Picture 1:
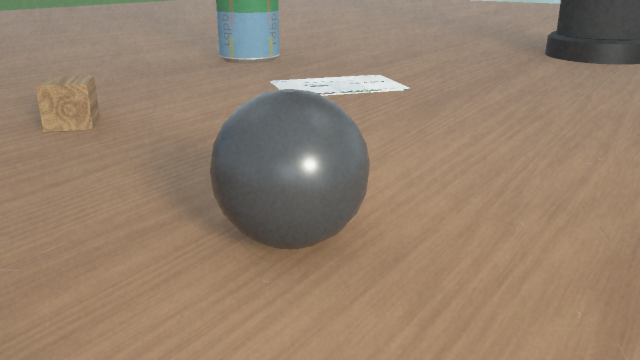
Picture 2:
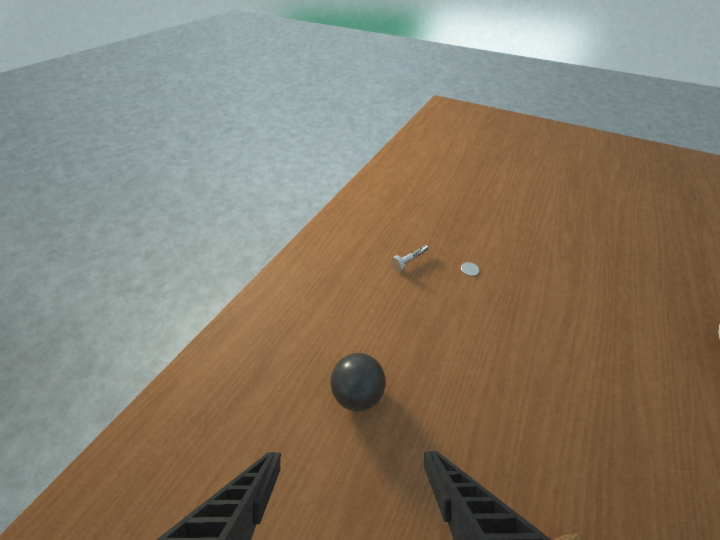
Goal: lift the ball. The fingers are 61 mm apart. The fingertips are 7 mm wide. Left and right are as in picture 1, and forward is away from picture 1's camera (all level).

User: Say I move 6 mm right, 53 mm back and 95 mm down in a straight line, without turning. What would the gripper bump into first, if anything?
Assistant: Nothing
